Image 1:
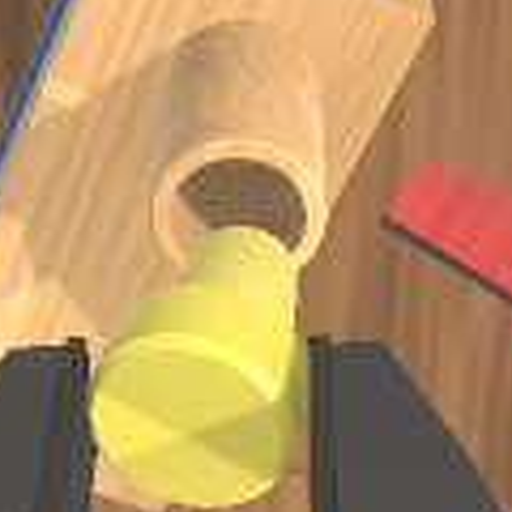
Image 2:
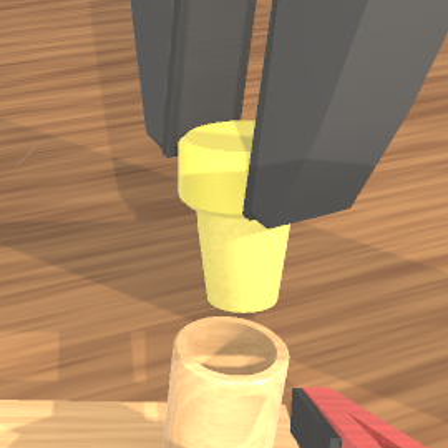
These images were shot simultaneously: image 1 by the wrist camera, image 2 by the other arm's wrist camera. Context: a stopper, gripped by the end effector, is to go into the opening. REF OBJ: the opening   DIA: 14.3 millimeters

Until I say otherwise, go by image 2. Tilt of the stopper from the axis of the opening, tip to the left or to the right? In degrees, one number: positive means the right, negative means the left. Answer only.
7
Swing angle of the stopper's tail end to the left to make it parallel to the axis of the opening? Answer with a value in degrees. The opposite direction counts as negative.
-7
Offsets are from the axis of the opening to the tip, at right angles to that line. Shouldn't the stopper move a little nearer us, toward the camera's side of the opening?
No
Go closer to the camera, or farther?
Farther.
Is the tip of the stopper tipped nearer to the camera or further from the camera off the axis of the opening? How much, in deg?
Nearer, 8 degrees
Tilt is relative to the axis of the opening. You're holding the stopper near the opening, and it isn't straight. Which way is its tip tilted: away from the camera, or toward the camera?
toward
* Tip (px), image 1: (245, 271)
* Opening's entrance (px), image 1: (237, 218)
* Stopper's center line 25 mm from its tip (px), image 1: (187, 429)
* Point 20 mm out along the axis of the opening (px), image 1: (233, 329)
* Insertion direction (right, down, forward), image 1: [0.00, -0.55, 0.83]
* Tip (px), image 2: (242, 297)
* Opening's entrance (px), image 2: (231, 347)
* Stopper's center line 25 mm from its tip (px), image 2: (244, 136)
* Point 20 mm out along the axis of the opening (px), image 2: (247, 237)
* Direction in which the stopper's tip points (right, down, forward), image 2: [0.06, 0.92, 0.40]
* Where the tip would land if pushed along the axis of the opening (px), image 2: (234, 351)
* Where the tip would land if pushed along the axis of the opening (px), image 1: (246, 219)
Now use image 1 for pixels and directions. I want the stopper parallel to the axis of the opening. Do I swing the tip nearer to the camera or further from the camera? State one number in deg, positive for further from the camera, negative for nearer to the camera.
1
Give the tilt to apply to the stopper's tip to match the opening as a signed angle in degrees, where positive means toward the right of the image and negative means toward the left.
-10°
